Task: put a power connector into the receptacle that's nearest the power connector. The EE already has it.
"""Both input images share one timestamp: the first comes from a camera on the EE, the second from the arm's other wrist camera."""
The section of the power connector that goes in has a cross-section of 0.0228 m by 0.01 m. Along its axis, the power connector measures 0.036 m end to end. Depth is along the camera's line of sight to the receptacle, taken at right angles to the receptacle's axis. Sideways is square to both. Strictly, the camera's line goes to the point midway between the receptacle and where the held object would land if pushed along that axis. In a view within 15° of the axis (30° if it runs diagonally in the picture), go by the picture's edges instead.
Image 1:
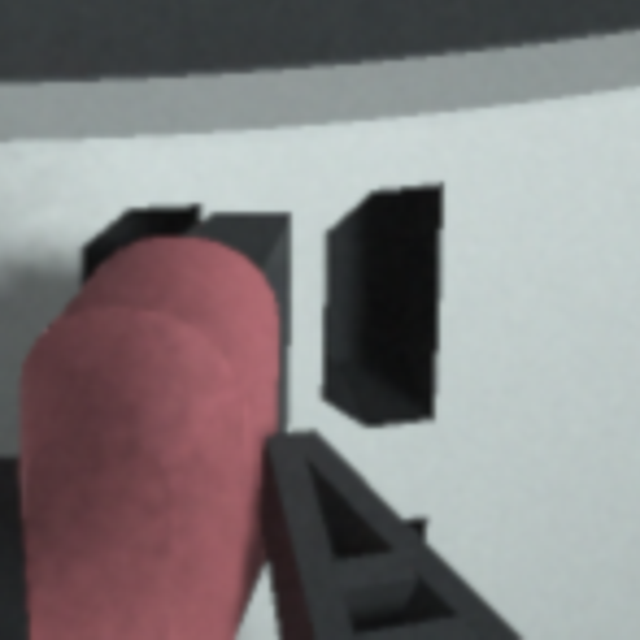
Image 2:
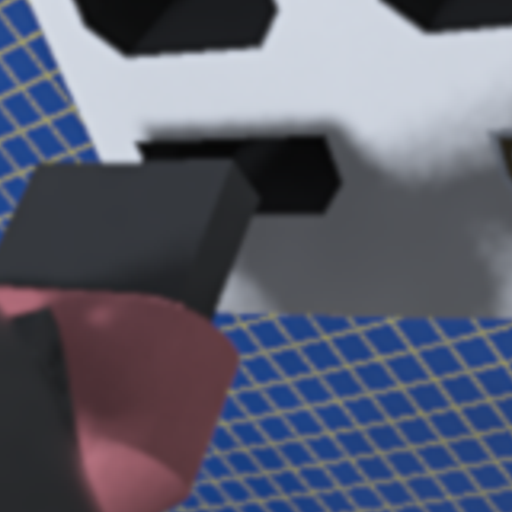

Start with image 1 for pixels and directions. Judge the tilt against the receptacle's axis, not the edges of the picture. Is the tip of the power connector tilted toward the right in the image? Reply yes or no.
yes
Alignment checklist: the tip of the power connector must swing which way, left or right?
left
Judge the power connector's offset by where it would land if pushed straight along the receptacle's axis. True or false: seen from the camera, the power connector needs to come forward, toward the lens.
False
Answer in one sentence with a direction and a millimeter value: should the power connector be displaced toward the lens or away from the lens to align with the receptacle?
It should be displaced 1.7 mm away from the lens.
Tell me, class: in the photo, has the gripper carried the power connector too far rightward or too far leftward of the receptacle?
It has carried it too far rightward.
